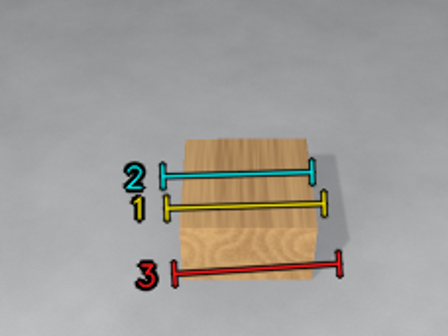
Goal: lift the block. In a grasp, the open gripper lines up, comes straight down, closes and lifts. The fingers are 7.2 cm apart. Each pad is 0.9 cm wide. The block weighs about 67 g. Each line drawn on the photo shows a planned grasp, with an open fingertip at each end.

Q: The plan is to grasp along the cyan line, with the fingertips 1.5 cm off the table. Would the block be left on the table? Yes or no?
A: No
